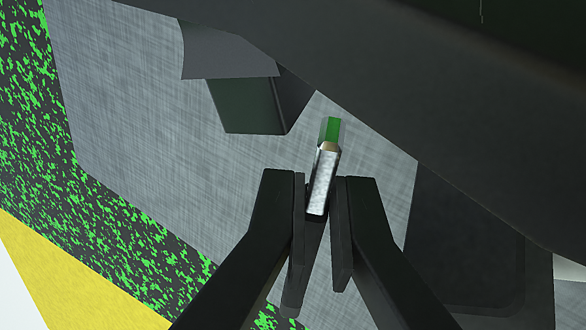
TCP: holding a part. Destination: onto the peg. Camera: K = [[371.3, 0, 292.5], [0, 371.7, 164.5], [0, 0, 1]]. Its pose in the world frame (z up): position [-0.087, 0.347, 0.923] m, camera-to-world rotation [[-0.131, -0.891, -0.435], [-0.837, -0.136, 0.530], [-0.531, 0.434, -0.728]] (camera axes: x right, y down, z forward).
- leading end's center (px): (273, 109)
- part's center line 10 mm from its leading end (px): (260, 61)
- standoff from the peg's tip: 2.9 mm
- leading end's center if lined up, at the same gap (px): (335, 118)
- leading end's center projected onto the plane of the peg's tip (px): (272, 120)
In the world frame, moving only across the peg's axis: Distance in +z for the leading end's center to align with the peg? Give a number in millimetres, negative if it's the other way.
-5.9
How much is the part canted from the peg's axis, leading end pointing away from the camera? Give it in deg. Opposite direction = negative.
-9.1
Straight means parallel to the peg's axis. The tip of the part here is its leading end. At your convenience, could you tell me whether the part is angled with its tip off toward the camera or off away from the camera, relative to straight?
Toward
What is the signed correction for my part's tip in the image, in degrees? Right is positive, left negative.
-18.6°
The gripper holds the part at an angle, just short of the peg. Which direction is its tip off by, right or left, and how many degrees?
Right, 18.6 degrees
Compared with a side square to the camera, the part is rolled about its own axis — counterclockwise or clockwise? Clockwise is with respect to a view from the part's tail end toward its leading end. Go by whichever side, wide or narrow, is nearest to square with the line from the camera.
clockwise
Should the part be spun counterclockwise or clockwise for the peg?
Counterclockwise
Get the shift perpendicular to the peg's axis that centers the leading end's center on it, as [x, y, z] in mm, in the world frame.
[-3.2, -10.5, -5.9]
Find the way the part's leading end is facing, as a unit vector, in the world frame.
[-0.98, 0.04, -0.20]
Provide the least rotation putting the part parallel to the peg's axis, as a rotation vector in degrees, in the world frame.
[4, -1, -20]
